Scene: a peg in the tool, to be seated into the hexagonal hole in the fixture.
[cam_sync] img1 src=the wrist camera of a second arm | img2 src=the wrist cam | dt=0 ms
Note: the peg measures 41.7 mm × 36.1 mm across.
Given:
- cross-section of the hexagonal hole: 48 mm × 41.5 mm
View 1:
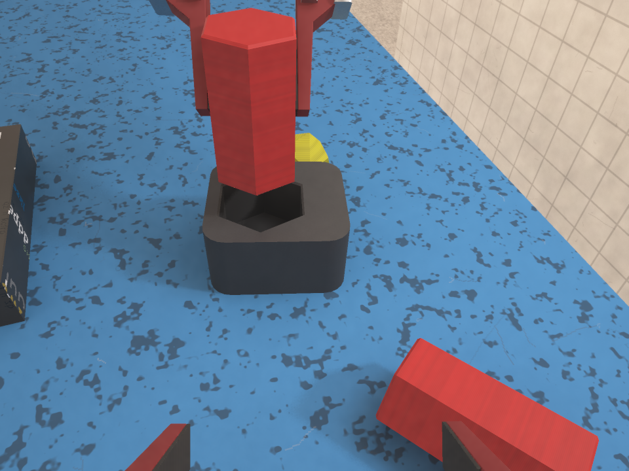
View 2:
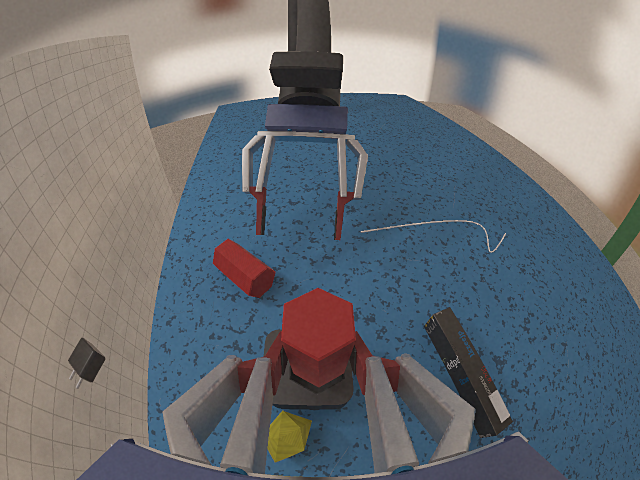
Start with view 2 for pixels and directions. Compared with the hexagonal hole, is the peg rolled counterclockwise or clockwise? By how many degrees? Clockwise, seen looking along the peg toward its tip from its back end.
0°
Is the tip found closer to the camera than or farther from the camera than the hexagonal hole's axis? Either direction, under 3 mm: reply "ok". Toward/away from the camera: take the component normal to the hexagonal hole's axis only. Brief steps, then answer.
View 2: tip at (318, 360), hexagonal hole at (316, 364)
View 1: tip at (257, 170), hexagonal hole at (261, 199)
Let g be the gap along the axis, d the offset away from view 2's camera, and s the offset to the right in view 2
s ≈ 1.4 mm
In view 2 it looks 3.0 mm out along the axis: 0.27 g + 0.96 d - 0.01 s = 3.0
In view 1 it looks 14.2 mm out along the axis: 0.77 g - 0.63 d + 0.02 s = 14.2
Solving: g = 17.1 mm, d = -1.7 mm
Answer: ok
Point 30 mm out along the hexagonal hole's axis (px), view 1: (259, 150)
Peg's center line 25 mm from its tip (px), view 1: (255, 126)
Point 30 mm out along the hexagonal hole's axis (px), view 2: (316, 353)
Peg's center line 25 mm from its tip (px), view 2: (318, 350)
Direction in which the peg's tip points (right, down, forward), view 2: [0.00, 0.70, 0.72]
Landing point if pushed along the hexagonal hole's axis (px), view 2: (318, 366)
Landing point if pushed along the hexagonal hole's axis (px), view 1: (258, 197)
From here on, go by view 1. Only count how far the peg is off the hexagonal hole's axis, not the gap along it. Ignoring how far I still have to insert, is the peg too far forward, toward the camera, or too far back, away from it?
It's too far back.
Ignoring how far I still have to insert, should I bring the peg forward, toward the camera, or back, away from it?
I should bring it forward.
